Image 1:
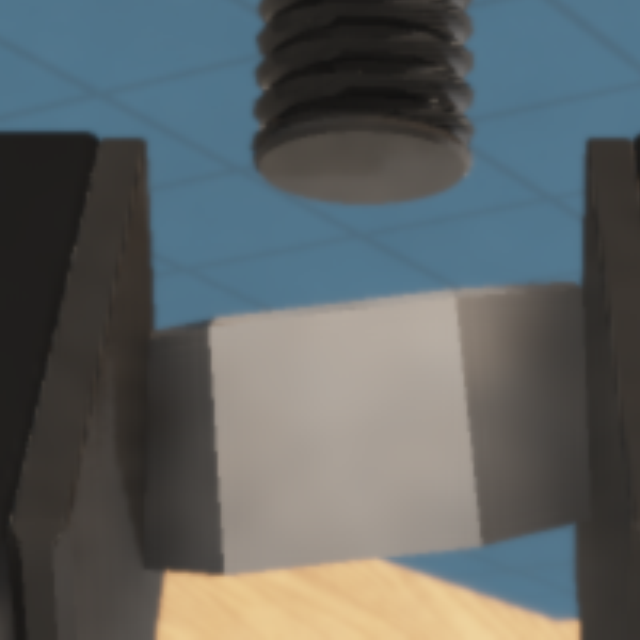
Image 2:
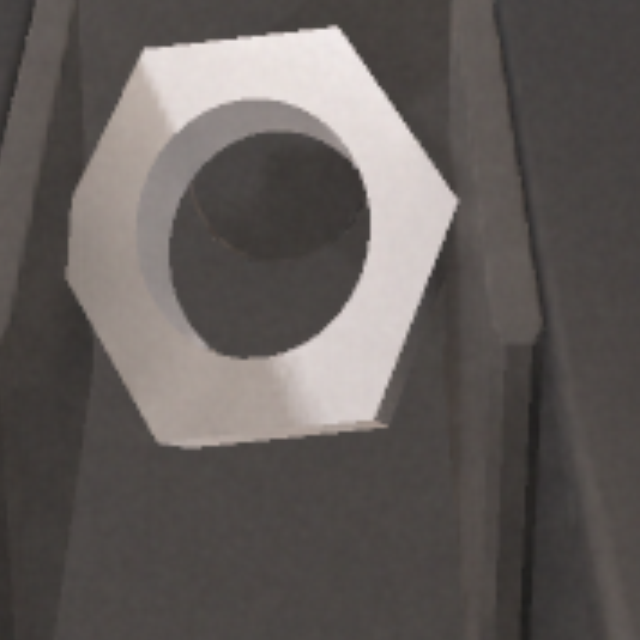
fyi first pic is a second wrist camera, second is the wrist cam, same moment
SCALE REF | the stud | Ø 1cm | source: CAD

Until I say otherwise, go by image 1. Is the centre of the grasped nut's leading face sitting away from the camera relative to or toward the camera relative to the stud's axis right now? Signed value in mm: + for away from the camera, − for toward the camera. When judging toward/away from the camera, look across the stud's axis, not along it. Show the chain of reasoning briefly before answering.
Leading end at (356, 307), stud at (362, 169)
Gap along the axis ≈ 6.6 mm
Pushed straight on, it lands at (359, 145)
Its miss has a component of 24.3 px toward the camera
Scale that way ≈ 8.27 px/mm
Offset = 24.3 / 8.27 = 2.9 mm
Final answer: -2.9
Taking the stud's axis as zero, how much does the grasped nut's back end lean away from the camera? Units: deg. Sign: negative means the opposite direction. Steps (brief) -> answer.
If it were straight, the grasped nut would be seen about 74° from end-on
It's seen about 88° from end-on
Its back end leans 88 - 74 = 14° away from the camera, so its leading end points toward the camera
Final answer: 14
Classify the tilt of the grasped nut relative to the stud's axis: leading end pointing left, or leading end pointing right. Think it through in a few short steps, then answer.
Leading end at (356, 307)
10 mm back along its center line: (380, 585)
If it were straight, that would be at (350, 584)
The difference has a component of 30.6 px right
At about 26.17 px/mm, that's 30.6 / 26.17 = 1.2 mm
Its back end leans asin(1.2 / 10) = 7° that way, so its leading end points left
Final answer: Left
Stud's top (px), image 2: (277, 165)
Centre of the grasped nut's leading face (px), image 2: (276, 247)
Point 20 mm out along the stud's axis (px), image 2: (269, 222)
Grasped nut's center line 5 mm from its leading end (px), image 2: (262, 234)
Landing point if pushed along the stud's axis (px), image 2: (278, 226)
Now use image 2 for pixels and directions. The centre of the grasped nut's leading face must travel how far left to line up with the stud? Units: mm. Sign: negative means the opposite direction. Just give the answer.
0.1
